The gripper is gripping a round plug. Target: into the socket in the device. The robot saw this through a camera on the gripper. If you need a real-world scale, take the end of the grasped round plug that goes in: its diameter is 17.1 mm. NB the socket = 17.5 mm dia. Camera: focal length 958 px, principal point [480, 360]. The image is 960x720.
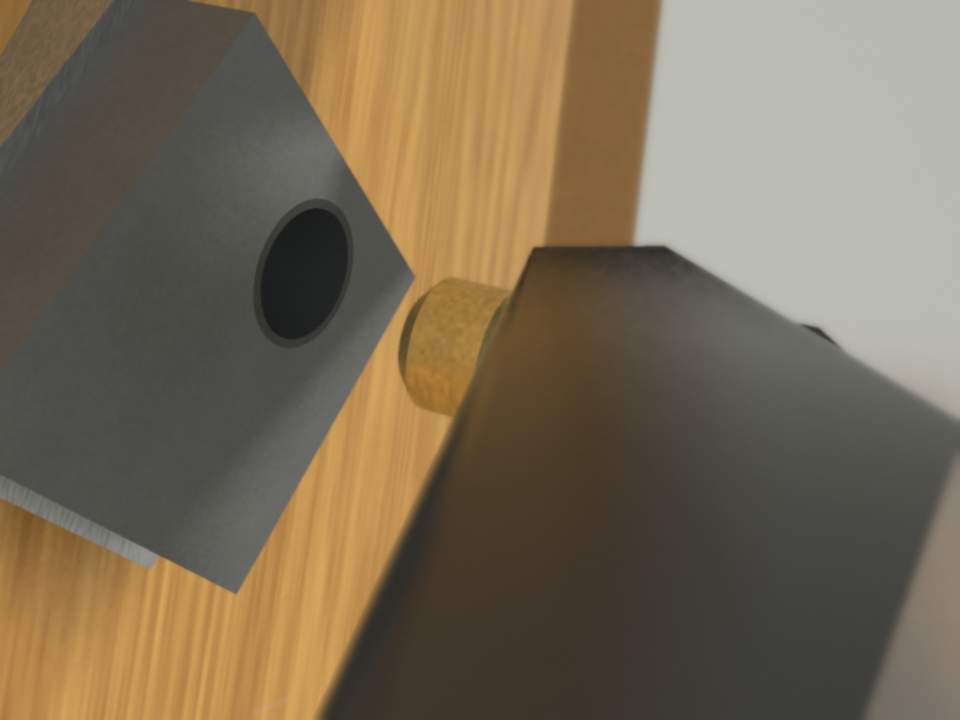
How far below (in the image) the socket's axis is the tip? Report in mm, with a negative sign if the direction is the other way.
3.1
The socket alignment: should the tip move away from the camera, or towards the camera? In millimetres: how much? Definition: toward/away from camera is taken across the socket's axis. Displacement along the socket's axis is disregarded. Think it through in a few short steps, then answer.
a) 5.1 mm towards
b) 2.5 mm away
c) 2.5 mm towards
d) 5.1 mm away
Tip at [421, 338], socket at [306, 274]
Gap along the axis ≈ 16.2 mm
Pushed straight in, it lands at [320, 304]
Its miss has a component of 22.8 px away from the camera
Scale that way ≈ 4.48 px/mm
Offset = 22.8 / 4.48 = 5.1 mm
Answer: a
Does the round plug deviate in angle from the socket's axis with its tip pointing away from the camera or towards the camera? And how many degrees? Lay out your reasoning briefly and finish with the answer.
If it were straight, the round plug would be seen about 61° from end-on
It's seen about 65° from end-on
Its rear end leans 65 - 61 = 4° away from the camera, so its tip points towards the camera
Answer: 4° towards
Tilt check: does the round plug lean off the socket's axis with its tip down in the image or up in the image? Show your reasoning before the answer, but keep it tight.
Tip at [421, 338]
10 mm back along its center line: [492, 357]
If it were straight, that would be at [489, 361]
The difference has a component of 5.5 px up in the image
At about 8.13 px/mm, that's 5.5 / 8.13 = 0.7 mm
Its rear end leans asin(0.7 / 10) = 4° that way, so its tip points down in the image
Answer: Down
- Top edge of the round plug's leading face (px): [433, 293]
